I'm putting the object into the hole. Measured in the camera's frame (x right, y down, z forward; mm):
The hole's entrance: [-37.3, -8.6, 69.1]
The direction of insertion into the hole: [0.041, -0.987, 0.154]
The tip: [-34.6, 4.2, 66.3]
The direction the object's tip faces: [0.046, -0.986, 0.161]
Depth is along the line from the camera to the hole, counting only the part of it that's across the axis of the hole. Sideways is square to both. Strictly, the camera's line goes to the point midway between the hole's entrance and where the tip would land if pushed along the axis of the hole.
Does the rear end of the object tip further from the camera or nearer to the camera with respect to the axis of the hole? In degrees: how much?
Nearer, 0.2°

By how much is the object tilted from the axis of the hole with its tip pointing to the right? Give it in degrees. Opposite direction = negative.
0.4

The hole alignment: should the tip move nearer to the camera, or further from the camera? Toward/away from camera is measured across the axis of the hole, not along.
Further

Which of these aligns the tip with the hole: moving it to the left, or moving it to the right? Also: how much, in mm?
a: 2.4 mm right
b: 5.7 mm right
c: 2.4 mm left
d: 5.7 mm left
c
